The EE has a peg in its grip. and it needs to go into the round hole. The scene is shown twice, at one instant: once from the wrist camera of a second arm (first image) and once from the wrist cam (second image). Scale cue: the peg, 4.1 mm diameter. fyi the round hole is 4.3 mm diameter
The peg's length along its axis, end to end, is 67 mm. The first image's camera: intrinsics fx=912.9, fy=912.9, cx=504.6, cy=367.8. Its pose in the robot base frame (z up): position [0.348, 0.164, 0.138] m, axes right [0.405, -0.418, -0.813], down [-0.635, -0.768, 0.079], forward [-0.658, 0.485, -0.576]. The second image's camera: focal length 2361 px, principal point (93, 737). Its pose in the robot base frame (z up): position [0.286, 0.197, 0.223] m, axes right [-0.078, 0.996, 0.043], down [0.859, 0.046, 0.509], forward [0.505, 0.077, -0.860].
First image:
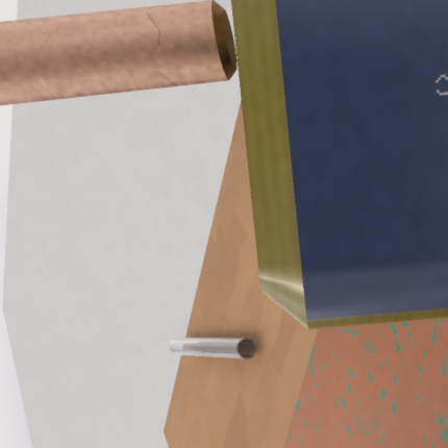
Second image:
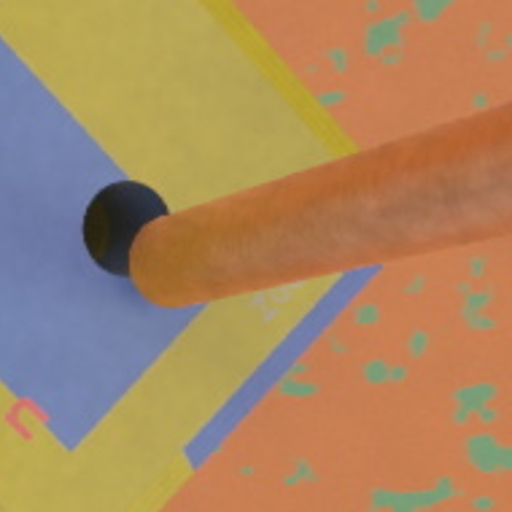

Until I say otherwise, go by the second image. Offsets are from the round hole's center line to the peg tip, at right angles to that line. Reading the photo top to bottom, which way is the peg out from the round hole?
Toward the bottom
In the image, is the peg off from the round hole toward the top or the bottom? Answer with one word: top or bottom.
bottom
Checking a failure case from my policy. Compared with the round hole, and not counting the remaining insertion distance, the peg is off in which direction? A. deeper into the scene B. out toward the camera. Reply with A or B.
A
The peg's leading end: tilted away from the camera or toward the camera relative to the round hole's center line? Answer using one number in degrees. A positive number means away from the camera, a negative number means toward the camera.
-1
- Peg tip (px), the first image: (230, 40)
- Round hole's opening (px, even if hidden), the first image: (255, 81)
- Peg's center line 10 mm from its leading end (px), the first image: (37, 60)
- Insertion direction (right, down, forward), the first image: [0.98, -0.09, 0.19]
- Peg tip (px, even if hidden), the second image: (168, 263)
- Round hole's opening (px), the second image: (127, 229)
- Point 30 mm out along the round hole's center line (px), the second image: (419, 219)
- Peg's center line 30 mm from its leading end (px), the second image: (482, 177)
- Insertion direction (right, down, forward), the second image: [-0.31, -0.19, 0.93]
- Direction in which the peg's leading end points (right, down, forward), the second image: [-0.32, -0.09, 0.94]
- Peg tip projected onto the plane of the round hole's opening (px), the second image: (160, 263)
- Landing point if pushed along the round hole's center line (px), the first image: (251, 39)
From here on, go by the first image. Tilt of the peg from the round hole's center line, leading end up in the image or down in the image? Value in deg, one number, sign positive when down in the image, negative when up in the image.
-4
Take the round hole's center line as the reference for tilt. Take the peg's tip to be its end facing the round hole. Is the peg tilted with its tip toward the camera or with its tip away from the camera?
It's tilted 3° with its tip toward the camera.
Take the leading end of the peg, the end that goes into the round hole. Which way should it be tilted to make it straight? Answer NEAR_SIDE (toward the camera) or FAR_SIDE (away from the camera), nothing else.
FAR_SIDE
